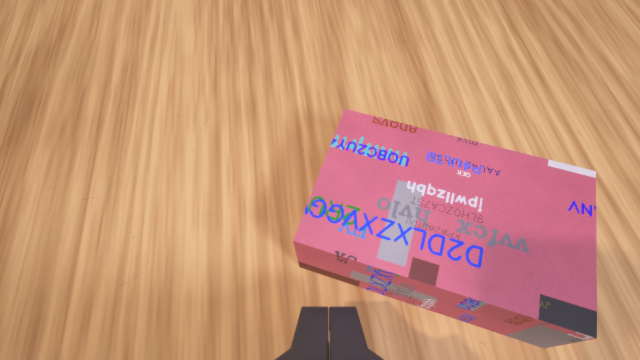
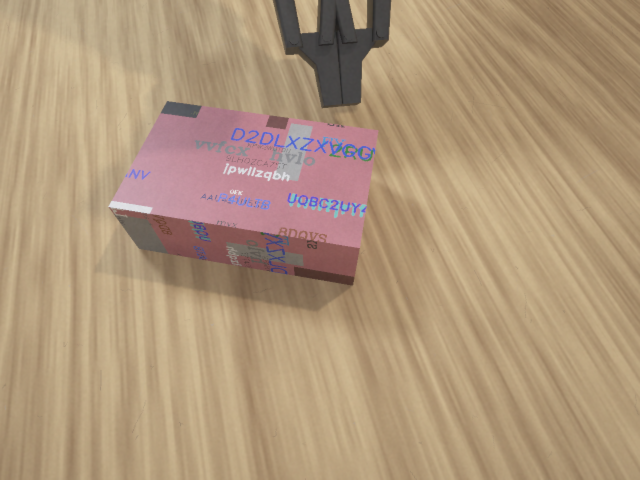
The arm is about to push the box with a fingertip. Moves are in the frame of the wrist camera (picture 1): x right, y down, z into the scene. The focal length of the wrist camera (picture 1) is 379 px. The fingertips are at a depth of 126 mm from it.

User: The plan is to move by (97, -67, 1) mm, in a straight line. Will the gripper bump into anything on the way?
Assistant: Yes

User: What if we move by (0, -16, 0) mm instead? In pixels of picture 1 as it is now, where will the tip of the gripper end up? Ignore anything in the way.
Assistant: (328, 272)

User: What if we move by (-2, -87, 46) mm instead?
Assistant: (321, 92)
